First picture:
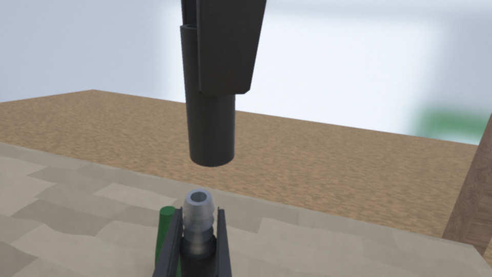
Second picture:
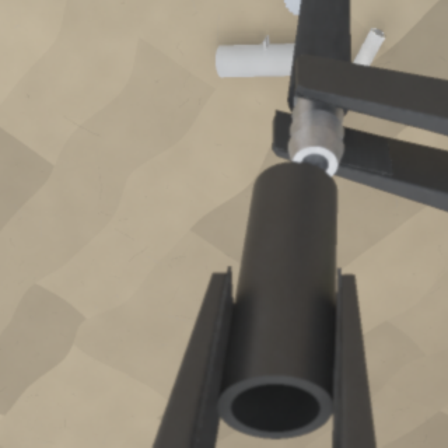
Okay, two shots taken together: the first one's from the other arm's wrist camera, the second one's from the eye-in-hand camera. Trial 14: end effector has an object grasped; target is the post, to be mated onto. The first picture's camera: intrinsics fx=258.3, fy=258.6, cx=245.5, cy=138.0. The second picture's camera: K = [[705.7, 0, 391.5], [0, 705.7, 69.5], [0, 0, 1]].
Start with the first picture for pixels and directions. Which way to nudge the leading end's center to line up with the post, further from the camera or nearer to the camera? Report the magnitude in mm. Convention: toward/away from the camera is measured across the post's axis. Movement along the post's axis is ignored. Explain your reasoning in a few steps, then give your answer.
The first picture: leading end at (212,154), post at (198,196)
The second picture: leading end at (295,192), post at (314,164)
Let g be the gap along the axis, d the offset away from the first picture's camera, and s the offset to the right in the first picture
s ≈ 5.6 mm
In the first picture it looks 17.5 mm out along the axis: 0.77 g + 0.64 d - 0.02 s = 17.5
In the second picture it looks -3.9 mm across the axis (right is positive): -0.97 d + 0.23 s = -3.9
Solving: g = 18.4 mm, d = 5.3 mm
So: Nearer, 5.3 mm
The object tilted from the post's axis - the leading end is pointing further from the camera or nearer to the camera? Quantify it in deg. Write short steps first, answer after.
If it were straight, the object would be seen about 59° from end-on
It's seen about 58° from end-on
Its rear end leans 59 - 58 = 1° nearer to the camera, so its leading end points further from the camera
So: Further, 1 deg
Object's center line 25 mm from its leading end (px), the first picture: (210,99)
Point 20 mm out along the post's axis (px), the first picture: (198,158)
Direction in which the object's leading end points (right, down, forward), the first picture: [-0.04, 0.88, 0.47]
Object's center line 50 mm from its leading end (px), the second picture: (276,402)
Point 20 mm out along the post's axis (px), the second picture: (311,219)
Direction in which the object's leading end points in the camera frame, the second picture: [-0.05, -0.57, 0.82]
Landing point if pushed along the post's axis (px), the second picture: (300,142)
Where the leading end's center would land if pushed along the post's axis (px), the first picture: (211,189)
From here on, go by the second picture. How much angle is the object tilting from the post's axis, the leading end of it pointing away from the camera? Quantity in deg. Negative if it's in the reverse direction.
-3
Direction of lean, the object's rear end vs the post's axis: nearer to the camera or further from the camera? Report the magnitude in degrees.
Further, 3 deg
